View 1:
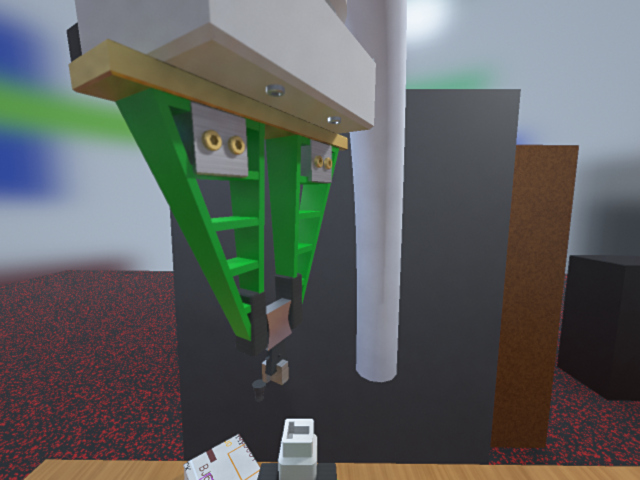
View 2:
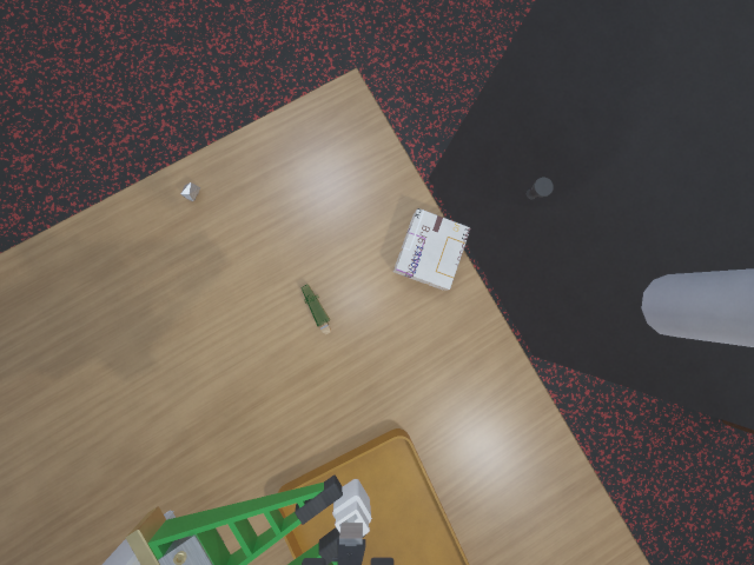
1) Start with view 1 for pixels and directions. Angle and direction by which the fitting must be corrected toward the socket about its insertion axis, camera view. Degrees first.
31° counterclockwise
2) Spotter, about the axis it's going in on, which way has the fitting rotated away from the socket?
Clockwise
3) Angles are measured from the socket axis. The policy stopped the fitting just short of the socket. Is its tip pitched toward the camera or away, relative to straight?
Its tip is pitched away from the camera.
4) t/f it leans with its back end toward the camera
true
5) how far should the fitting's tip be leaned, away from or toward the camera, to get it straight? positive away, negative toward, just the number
-5°
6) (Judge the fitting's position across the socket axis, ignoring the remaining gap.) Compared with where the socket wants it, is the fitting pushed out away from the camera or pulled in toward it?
Pushed out
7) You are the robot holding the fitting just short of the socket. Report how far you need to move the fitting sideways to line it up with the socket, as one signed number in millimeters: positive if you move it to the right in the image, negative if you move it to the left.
+8.4 mm
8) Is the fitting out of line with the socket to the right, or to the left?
left
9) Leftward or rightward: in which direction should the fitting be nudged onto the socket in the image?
Rightward
